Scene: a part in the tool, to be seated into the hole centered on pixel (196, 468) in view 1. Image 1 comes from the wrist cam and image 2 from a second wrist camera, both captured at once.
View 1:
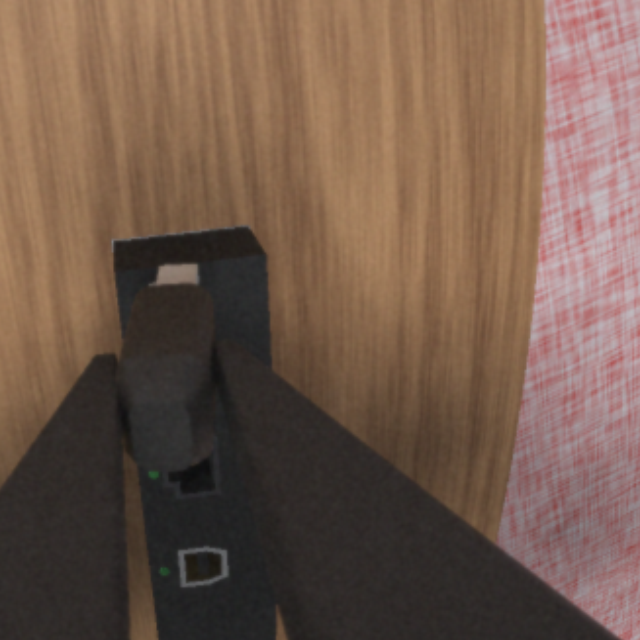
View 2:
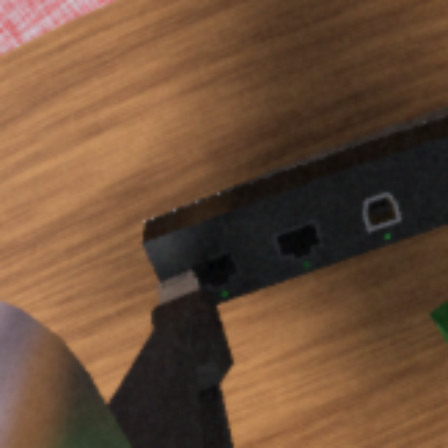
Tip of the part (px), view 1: [181, 293]
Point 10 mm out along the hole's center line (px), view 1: [201, 497]
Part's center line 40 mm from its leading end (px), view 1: [164, 420]
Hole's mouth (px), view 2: [298, 240]
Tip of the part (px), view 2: [178, 284]
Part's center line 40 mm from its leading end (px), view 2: [197, 369]
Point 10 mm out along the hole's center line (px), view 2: [304, 253]
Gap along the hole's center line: 1 mm
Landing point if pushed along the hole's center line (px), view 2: [178, 283]
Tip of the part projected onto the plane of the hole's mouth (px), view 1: [180, 291]
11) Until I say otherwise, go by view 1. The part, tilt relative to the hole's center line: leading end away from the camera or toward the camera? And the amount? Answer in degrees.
Toward, 3 deg
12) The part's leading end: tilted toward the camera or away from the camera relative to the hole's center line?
Toward
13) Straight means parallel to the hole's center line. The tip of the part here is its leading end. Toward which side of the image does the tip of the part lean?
Right
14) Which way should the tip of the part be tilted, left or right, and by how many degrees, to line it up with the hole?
Left, 9 degrees
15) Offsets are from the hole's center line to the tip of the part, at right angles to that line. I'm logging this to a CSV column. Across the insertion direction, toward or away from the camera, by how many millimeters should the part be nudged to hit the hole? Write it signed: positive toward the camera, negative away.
-38
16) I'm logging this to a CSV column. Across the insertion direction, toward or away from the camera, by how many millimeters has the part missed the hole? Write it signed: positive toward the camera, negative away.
38
